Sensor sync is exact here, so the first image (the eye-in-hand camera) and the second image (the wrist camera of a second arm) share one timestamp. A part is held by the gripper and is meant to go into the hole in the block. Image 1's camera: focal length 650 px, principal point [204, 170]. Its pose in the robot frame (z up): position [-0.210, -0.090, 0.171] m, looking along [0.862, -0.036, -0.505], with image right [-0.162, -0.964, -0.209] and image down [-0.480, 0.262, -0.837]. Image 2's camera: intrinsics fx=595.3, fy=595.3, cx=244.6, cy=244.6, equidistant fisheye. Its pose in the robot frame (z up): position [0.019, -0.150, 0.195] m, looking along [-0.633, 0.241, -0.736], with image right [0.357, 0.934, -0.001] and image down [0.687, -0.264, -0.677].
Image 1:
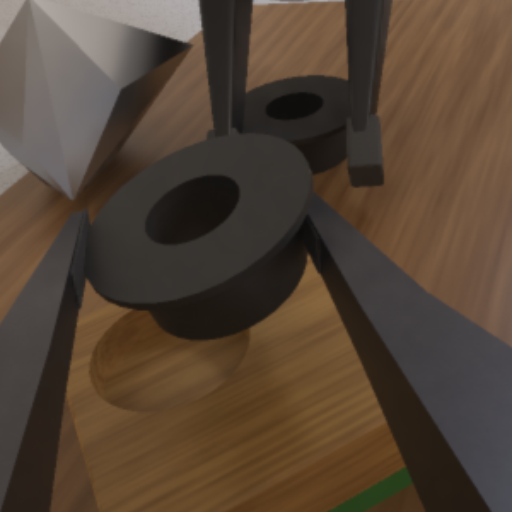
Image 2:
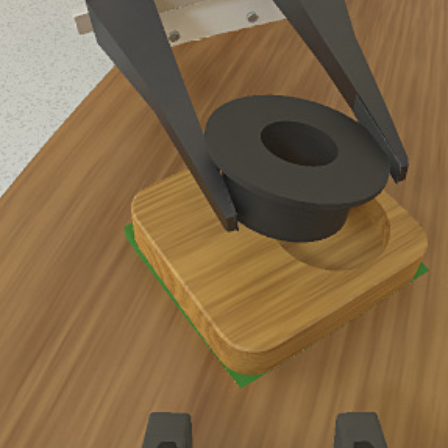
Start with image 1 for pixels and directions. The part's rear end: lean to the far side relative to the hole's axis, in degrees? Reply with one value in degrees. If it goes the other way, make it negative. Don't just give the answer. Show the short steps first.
If it were straight, the part would be seen about 55° from end-on
It's seen about 51° from end-on
Its rear end leans 55 - 51 = 4° to the near side, so its leading end points to the far side
Answer: -4
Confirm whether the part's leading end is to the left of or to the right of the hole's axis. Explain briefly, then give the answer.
Leading end at [225, 271], hole at [169, 345]
Gap along the axis ≈ 16.4 mm
Pushed straight in, it lands at [241, 326]
Its miss has a component of 74.6 px right
Scale that way ≈ 4.24 px/mm
Offset = 74.6 / 4.24 = 17.6 mm
Answer: right
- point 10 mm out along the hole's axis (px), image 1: [157, 313]
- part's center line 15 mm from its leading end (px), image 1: [199, 222]
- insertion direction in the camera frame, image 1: [0.24, 0.87, 0.44]
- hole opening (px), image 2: [330, 221]
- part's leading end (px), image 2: [284, 197]
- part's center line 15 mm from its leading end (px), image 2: [296, 155]
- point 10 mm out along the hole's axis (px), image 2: [335, 200]
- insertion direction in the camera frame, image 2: [-0.04, 0.63, 0.78]
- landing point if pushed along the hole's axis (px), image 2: [279, 233]
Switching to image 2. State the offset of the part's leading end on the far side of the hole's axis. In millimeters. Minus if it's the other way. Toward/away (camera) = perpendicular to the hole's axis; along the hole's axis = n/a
-8.8
